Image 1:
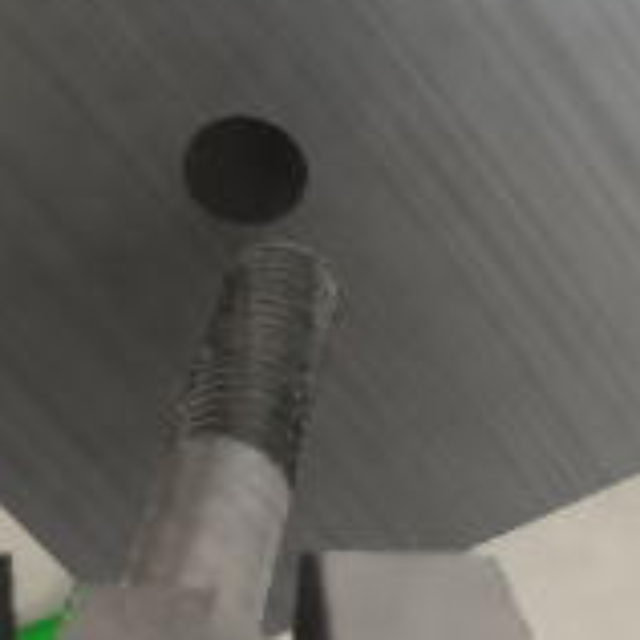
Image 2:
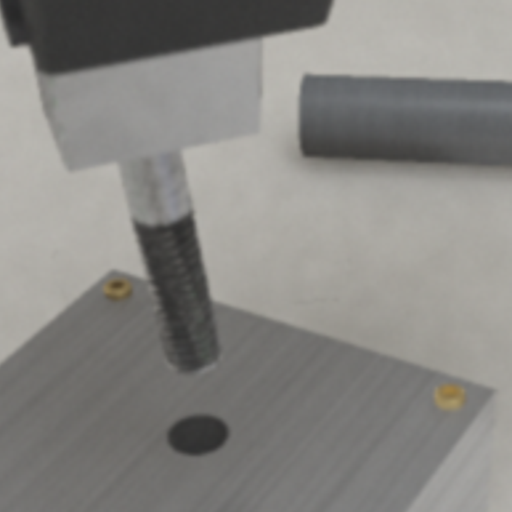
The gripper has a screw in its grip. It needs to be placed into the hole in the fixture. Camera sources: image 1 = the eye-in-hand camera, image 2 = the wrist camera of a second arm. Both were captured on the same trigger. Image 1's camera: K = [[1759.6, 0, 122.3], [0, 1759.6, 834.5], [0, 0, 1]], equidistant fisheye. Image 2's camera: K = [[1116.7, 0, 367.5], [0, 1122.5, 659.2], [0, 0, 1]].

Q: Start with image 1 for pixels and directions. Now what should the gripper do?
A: Tilt the screw's rear end 2° toward the viewer, pivoting on its tip. Shift the screw 4.7 mm to the left and 1.4 mm away from the viewer. Then slide it straight in.
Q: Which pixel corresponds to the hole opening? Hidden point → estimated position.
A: x=244, y=171
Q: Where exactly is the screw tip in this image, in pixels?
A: x=283, y=287
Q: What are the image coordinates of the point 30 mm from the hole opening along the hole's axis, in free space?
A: x=178, y=395
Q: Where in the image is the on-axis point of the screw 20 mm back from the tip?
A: x=229, y=472
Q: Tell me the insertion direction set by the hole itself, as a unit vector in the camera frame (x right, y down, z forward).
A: [0.19, -0.75, 0.63]
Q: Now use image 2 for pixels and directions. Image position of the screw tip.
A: x=194, y=358
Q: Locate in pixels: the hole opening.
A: x=198, y=434
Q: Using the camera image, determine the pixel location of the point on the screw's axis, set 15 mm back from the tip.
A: x=171, y=258
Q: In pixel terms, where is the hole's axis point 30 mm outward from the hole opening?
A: x=165, y=255
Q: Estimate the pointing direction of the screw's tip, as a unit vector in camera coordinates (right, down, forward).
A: [0.07, 0.64, 0.77]
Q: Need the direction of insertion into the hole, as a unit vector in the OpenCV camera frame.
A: [0.03, 0.62, 0.78]
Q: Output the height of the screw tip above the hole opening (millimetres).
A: 17.0
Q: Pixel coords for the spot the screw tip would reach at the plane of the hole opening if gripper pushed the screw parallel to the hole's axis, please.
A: x=211, y=453
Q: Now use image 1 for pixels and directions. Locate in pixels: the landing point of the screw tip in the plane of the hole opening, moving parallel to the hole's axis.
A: x=310, y=171
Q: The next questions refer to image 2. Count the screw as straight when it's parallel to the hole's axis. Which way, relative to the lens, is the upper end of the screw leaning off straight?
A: Away from the lens
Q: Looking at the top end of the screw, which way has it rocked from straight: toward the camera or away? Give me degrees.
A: Away from the camera, 2°
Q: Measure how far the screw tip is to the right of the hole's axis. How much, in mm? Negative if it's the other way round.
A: +1.4
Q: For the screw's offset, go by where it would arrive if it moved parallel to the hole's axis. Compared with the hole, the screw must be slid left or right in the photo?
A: Left
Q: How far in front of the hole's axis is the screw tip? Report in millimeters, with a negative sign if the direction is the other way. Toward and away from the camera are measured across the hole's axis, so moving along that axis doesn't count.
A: +4.8
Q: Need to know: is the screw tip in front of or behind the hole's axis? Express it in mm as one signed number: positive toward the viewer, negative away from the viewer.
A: +4.8
